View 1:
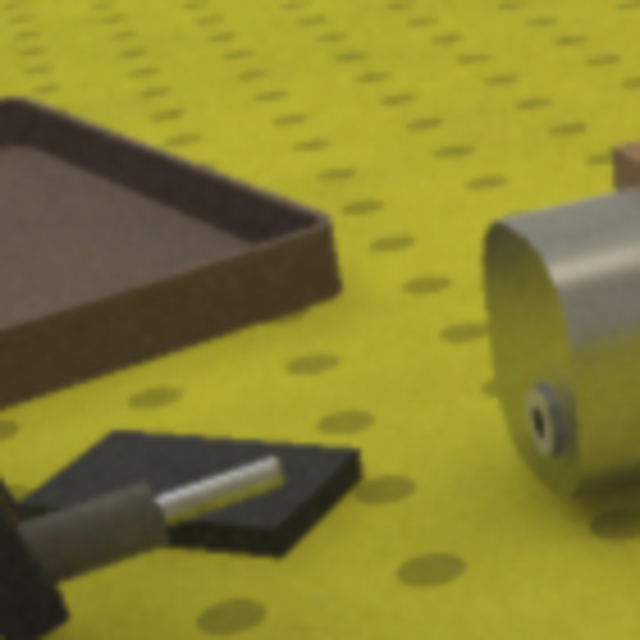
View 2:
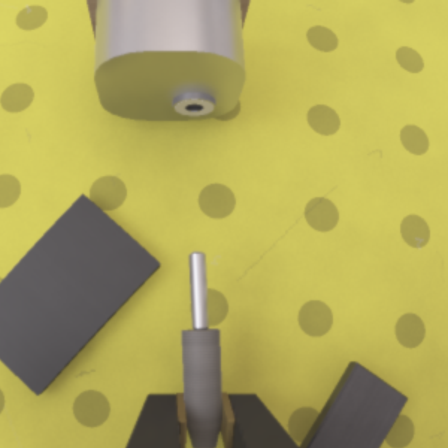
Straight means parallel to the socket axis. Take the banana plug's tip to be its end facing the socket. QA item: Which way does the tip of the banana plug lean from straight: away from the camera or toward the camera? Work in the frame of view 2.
The tip leans 4° toward the camera.

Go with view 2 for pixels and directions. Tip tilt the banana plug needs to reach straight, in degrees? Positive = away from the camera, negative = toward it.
+4°

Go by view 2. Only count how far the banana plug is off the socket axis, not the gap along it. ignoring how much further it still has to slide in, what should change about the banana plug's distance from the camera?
make it farther

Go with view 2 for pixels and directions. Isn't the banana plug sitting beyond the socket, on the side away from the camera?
No

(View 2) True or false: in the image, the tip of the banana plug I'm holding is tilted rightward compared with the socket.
False

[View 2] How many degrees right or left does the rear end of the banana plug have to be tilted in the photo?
2° left.

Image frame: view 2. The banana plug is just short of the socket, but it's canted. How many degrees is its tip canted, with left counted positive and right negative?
+2°
